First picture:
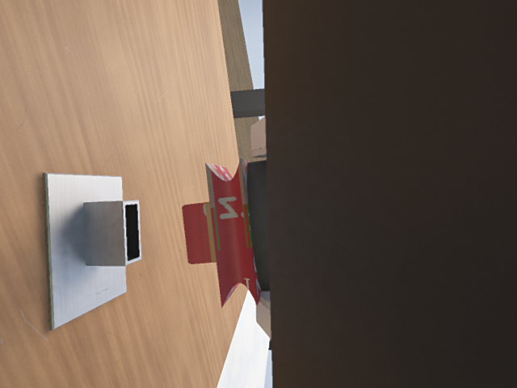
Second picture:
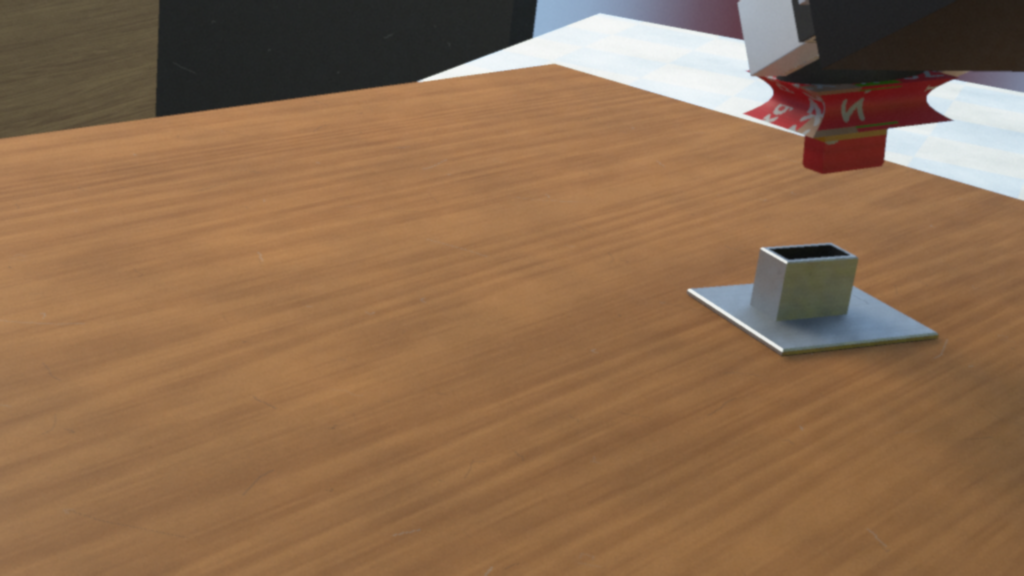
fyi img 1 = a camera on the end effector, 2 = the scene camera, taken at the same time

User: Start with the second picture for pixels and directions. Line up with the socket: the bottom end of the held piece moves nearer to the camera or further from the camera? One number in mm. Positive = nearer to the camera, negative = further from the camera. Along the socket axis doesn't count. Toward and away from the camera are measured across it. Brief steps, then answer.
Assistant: The second picture: tip at (843, 166), socket at (809, 252)
The first picture: tip at (188, 233), socket at (132, 231)
Let g be the gap along the axis, d the offset away from the second picture's camera, and s the offset to the right in the second picture
s ≈ 4.5 mm
In the second picture it looks 24.9 mm out along the axis: 0.95 g + 0.3 d = 24.9
In the first picture it looks 0.9 mm across the axis (down is positive): 0.57 d + 0.82 s = 0.9
Solving: g = 27.8 mm, d = -4.9 mm
Final answer: -4.9
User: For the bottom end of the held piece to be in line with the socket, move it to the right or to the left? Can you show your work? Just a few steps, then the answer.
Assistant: Tip at (843, 166), socket at (809, 252)
Gap along the axis ≈ 27.6 mm
Pushed straight in, it lands at (824, 260)
Its miss has a component of 16.0 px to the right
Scale that way ≈ 3.57 px/mm
Offset = 16.0 / 3.57 = 4.5 mm
Final answer: Left
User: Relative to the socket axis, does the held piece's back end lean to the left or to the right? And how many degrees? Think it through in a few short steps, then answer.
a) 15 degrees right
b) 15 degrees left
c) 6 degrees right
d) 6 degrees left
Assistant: Tip at (843, 166)
20 mm back along its center line: (849, 95)
If it were straight, that would be at (857, 96)
The difference has a component of 7.4 px to the left
At about 3.74 px/mm, that's 7.4 / 3.74 = 2.0 mm
Its back end leans asin(2.0 / 20) = 6° that way, so its tip points to the right
Final answer: d
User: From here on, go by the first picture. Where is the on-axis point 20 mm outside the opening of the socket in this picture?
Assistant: (177, 231)
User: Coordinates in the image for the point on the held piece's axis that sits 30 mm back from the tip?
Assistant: (266, 225)
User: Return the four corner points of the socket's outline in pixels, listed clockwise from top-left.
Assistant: (124, 204), (137, 203), (139, 257), (127, 261)
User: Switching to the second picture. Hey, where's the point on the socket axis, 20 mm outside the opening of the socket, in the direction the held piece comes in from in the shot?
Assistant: (822, 185)
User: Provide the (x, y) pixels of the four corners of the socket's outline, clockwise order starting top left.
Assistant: (767, 248), (830, 244), (851, 255), (788, 260)
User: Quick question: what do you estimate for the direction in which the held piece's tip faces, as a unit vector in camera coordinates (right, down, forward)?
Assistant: [-0.02, 0.94, 0.33]
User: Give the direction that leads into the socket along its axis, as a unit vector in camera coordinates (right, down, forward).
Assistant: [-0.11, 0.93, 0.35]
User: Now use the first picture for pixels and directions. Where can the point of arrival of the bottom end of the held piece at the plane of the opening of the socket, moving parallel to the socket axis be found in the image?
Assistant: (123, 234)
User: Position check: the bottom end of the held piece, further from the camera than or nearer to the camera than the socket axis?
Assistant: Nearer
